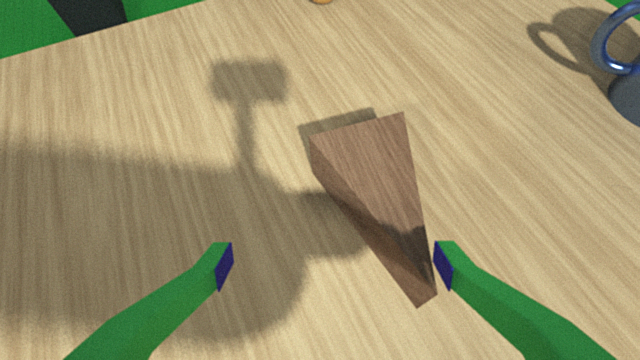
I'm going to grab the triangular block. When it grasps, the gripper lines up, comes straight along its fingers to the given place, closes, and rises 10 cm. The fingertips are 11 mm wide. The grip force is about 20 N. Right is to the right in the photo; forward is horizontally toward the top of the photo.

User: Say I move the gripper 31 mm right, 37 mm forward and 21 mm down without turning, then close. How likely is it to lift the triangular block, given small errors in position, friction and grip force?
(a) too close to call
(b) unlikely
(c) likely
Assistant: c
